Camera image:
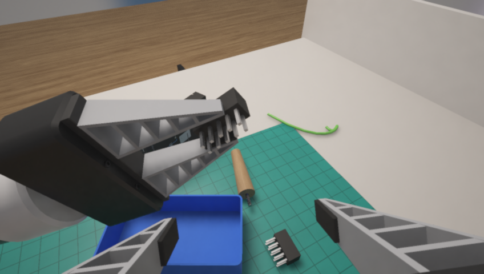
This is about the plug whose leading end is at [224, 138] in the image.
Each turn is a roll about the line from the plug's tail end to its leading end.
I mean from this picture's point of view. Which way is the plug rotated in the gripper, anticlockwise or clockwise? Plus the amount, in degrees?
anticlockwise, 17°
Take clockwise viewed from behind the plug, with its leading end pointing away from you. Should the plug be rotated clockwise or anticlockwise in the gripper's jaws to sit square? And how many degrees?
anticlockwise, 17°
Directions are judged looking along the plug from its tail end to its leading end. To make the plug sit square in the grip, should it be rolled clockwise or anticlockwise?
anticlockwise
